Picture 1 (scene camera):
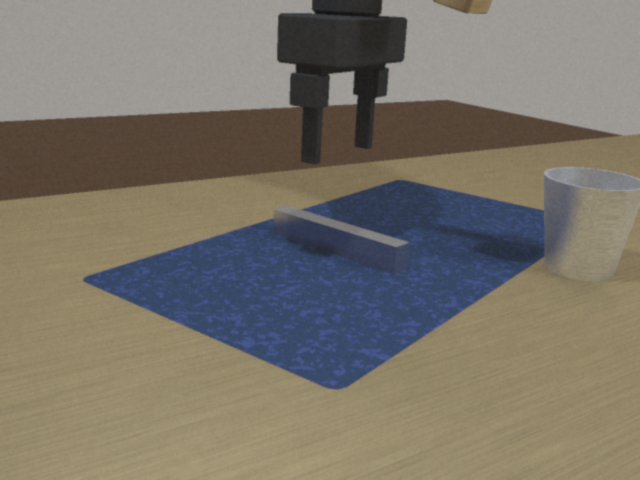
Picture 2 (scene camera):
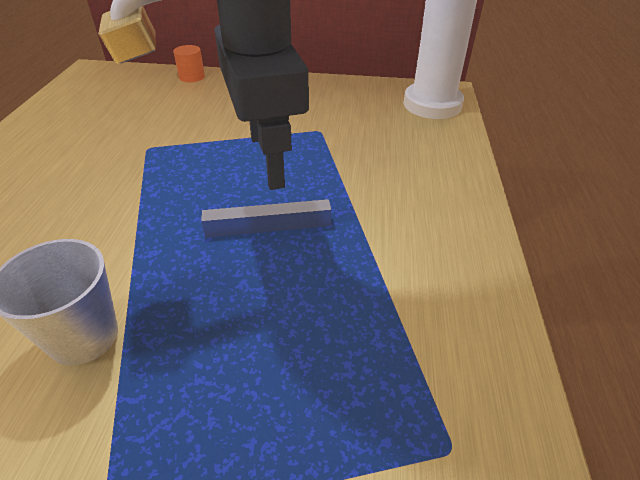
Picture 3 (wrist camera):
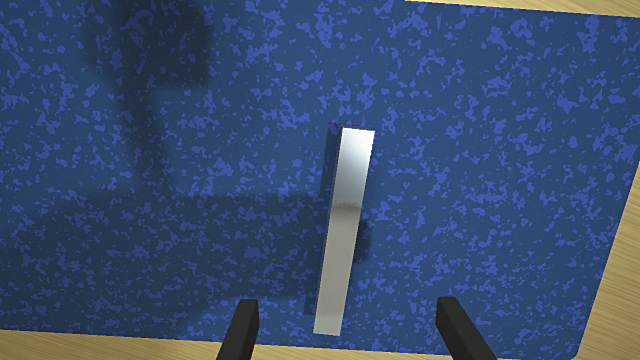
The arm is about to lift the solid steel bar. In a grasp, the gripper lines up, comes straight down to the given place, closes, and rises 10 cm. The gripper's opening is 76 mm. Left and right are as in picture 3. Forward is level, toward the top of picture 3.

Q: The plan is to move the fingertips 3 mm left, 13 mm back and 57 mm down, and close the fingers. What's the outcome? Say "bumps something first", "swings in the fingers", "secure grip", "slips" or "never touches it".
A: never touches it

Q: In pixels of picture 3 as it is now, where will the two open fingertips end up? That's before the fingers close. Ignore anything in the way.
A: (273, 270) and (396, 269)

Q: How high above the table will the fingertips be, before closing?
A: 27 mm
